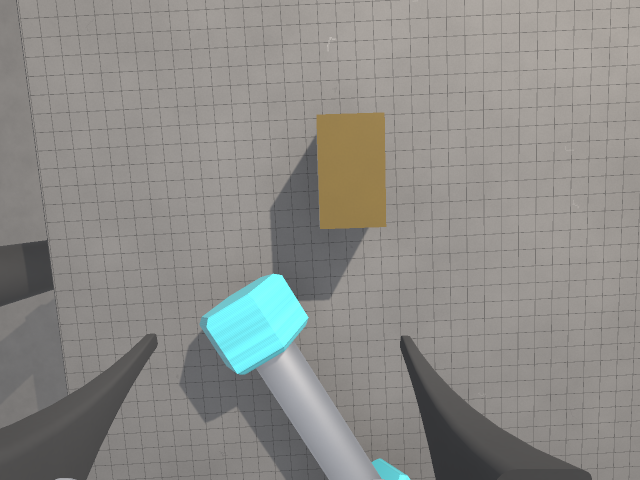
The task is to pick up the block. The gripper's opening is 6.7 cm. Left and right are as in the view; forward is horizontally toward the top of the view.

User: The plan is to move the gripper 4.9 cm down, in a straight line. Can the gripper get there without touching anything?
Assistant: Yes.
